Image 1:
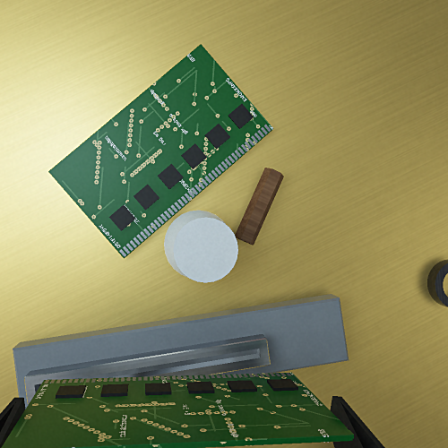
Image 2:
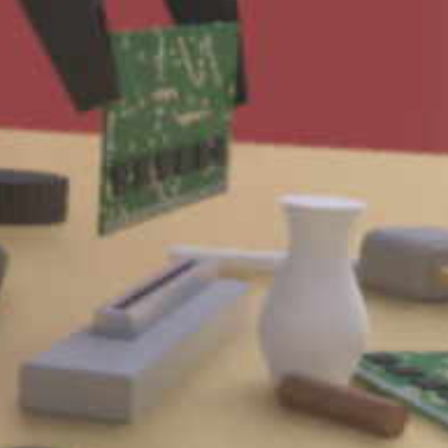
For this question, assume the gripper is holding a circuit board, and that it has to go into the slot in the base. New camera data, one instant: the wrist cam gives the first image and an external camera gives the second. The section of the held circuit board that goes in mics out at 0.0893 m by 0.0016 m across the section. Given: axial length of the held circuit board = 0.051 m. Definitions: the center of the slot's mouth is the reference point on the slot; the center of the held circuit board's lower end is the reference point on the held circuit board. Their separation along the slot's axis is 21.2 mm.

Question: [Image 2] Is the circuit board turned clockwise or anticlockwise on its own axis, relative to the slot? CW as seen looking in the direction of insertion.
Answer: Clockwise

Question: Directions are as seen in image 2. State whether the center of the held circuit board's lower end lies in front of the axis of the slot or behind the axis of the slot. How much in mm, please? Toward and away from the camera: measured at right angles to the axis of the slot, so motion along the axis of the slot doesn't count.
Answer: In front, 9.6 mm

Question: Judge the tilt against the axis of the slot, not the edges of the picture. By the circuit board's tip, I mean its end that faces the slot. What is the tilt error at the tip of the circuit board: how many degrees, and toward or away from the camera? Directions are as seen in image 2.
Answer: 2.5° away from the camera

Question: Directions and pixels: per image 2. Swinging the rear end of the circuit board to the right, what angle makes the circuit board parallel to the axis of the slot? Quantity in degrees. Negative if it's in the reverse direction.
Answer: 0.5
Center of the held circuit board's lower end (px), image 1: (171, 378)
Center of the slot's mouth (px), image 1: (149, 371)
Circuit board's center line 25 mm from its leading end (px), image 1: (176, 405)
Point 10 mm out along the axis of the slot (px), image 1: (148, 379)
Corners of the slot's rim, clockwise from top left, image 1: (34, 384), (258, 348), (260, 357), (36, 394)
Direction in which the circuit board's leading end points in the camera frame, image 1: [-0.11, 0.04, 0.99]
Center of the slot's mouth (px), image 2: (161, 281)
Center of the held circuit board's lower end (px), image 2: (168, 212)
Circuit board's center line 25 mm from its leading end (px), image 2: (173, 122)
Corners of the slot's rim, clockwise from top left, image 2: (110, 308), (191, 258), (203, 260), (124, 310)
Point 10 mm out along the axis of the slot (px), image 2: (163, 247)
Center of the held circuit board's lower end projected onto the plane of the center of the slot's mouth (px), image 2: (163, 288)
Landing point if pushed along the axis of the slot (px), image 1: (170, 360)

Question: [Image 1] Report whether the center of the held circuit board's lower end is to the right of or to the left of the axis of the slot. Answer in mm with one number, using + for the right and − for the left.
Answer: 8.5

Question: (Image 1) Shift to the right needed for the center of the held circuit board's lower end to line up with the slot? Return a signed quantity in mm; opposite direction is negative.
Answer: -8.5
